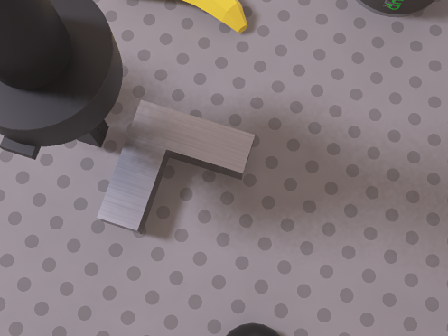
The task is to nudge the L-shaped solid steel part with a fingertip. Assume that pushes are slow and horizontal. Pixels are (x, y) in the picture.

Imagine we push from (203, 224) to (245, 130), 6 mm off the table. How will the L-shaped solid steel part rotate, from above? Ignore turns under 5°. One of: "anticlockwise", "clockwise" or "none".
anticlockwise
